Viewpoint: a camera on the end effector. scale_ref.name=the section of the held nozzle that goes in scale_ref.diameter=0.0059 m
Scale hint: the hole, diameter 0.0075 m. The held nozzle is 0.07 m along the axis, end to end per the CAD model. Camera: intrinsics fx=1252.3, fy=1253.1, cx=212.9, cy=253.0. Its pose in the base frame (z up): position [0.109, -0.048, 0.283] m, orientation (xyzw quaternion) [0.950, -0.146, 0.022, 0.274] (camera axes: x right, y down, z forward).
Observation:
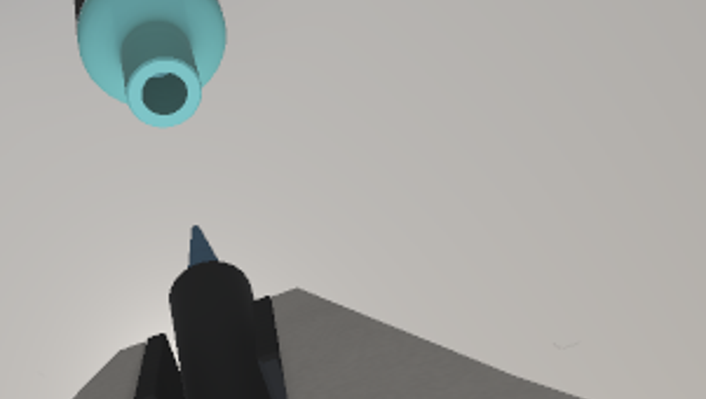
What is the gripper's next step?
It's lined up and straight, so push it straight in.
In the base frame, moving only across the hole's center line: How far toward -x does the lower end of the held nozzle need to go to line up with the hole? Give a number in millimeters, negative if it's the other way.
0
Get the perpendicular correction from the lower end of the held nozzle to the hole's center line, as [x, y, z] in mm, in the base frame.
[-0.2, 0.1, 0.0]
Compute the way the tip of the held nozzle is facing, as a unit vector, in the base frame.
[0.00, -0.01, -1.00]
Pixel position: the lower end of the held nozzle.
(195, 229)
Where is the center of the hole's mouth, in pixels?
(164, 93)
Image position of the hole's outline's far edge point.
(169, 114)
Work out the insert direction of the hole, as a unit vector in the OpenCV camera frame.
[-0.12, -0.51, 0.85]
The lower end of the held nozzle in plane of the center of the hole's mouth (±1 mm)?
no
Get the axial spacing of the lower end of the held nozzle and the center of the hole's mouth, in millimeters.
44 mm
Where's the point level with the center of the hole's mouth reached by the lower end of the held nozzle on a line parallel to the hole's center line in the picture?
(166, 94)
